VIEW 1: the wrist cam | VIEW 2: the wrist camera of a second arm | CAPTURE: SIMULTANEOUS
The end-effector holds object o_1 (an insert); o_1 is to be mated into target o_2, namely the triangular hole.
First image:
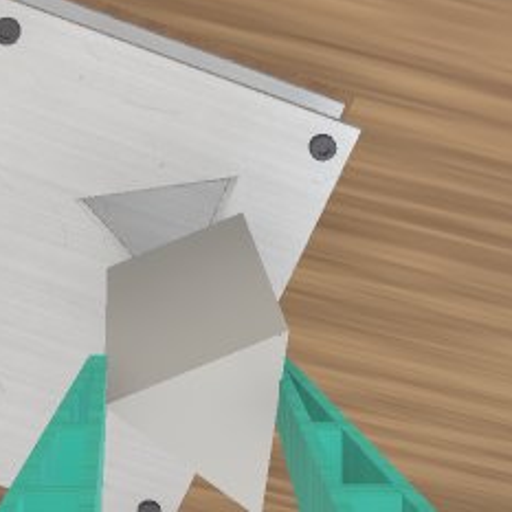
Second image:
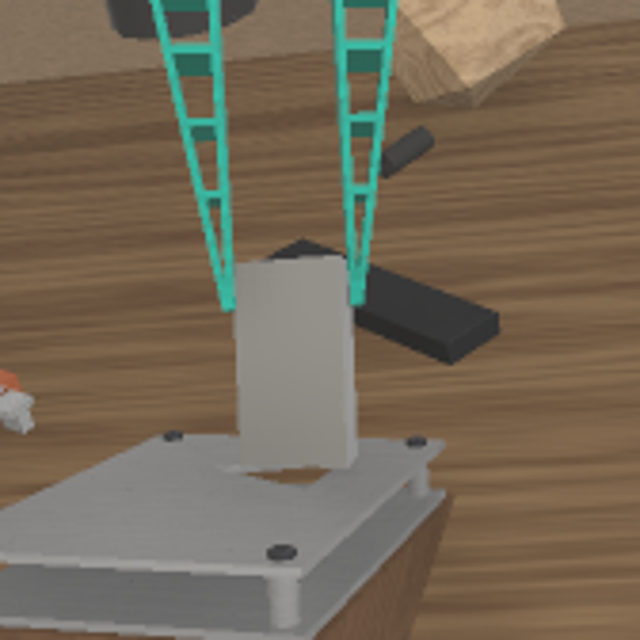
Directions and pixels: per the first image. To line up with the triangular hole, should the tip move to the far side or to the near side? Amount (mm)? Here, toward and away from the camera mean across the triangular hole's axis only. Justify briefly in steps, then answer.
The first image: tip at (190, 277), triangular hole at (162, 230)
The second image: tip at (315, 463), triangular hole at (290, 469)
Let g be the gap along the axis, d the offset away from the first image's camera, and s the offset to the right in the first image
s ≈ 4.5 mm
In the first image it looks 8.7 mm out along the axis: 0.51 g + 0.86 d - 0.02 s = 8.7
In the second image it looks 1.0 mm out along the axis: 0.97 g - 0.23 d + 0.02 s = 1.0
Solving: g = 2.9 mm, d = 8.5 mm
So: near side, 8.5 mm
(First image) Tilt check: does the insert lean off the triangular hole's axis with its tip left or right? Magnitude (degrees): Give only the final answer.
left, 2 degrees
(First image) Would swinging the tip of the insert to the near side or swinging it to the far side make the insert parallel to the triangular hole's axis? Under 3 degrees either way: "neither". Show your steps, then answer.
Tip at (190, 277)
30 mm back along its center line: (207, 367)
If it were straight, that would be at (204, 392)
The difference has a component of 24.1 px to the near side
At about 5.62 px/mm, that's 24.1 / 5.62 = 4.3 mm
Its rear end leans asin(4.3 / 30) = 8° that way, so its tip points to the far side
So: near side
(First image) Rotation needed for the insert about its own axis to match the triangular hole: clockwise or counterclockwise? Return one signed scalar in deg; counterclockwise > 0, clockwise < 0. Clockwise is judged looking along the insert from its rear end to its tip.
-14
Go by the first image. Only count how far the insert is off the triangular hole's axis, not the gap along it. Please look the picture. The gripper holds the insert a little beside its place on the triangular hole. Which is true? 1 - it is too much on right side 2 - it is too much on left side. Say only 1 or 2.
1
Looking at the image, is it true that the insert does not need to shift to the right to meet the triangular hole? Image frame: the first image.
Yes
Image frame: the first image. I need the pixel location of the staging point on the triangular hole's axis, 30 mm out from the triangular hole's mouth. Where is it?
(169, 334)
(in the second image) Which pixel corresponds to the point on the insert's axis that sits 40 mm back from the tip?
(308, 274)
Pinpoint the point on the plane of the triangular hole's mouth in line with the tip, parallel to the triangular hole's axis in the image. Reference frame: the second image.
(316, 476)
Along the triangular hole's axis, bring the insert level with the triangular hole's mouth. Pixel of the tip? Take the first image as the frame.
(189, 268)
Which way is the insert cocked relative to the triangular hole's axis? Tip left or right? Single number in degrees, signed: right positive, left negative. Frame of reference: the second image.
-1
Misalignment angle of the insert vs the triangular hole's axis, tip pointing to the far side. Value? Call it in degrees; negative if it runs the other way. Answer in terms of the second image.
-8
